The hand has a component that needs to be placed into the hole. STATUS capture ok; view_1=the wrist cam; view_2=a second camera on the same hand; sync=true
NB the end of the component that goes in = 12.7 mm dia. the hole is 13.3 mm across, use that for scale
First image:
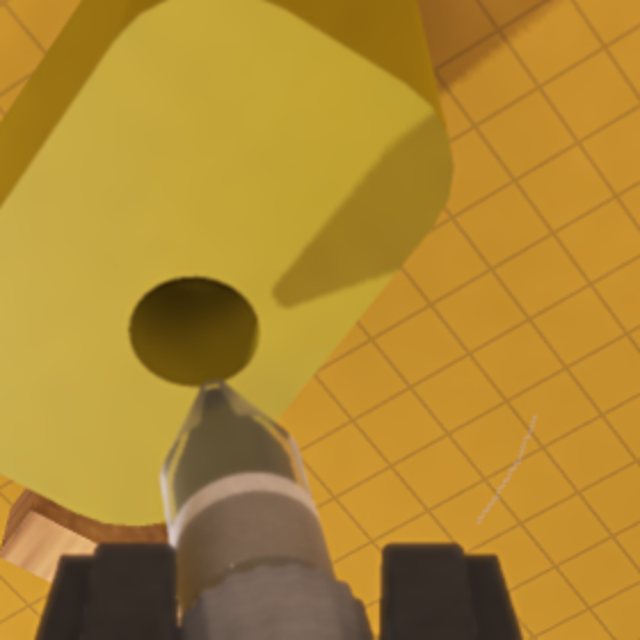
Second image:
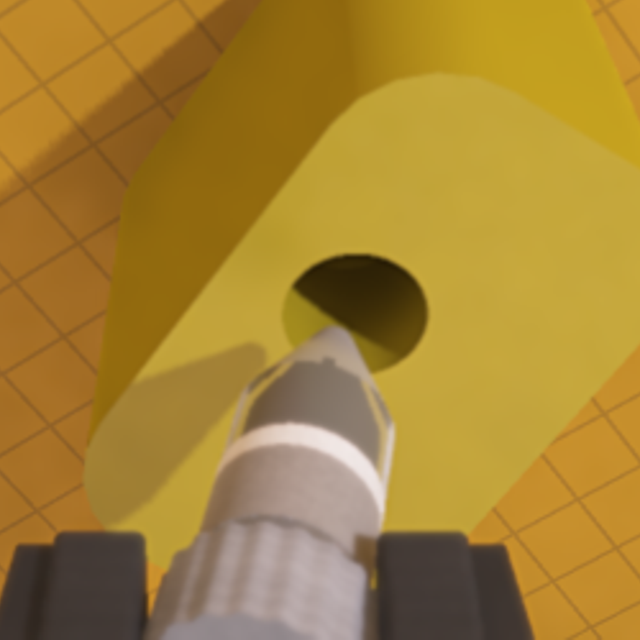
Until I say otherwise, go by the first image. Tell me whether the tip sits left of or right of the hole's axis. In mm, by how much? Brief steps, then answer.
Tip at (214,393), hole at (194,332)
Gap along the axis ≈ 6.9 mm
Pushed straight in, it lands at (217,350)
Its miss has a component of 24.1 px right
Scale that way ≈ 9.9 px/mm
Offset = 24.1 / 9.9 = 2.4 mm
Answer: right, 2.4 mm
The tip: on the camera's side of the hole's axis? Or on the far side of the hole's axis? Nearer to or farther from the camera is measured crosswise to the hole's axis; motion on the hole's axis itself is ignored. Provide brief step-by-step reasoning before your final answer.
The first image: tip at (214,393), hole at (194,332)
The second image: tip at (333,341), hole at (355,315)
Let g be the gap along the axis, d the offset away from the first image's camera, and s the offset to the right in the first image
s ≈ 2.4 mm
In the first image it looks 5.6 mm out along the axis: 0.57 g + 0.82 d - 0.01 s = 5.6
In the second image it looks 2.1 mm out along the axis: 0.58 g - 0.8 d - 0.15 s = 2.1
Solving: g = 7.0 mm, d = 2.0 mm
Answer: far side
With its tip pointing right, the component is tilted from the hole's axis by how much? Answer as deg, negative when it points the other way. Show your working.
Tip at (214,393)
20 mm back along its center line: (246,540)
If it were straight, that would be at (204,542)
The difference has a component of 41.8 px right
At about 11.86 px/mm, that's 41.8 / 11.86 = 3.5 mm
Its back end leans asin(3.5 / 20) = 10° that way, so its tip points left
Answer: -10
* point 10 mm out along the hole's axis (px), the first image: (188,394)
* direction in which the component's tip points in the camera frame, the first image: [-0.18, -0.37, 0.91]
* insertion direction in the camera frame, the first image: [0.00, -0.36, 0.93]
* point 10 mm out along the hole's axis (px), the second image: (361,386)
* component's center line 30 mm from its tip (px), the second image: (275,601)
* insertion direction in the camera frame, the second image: [0.00, -0.36, 0.93]
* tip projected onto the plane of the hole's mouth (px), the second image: (330,294)
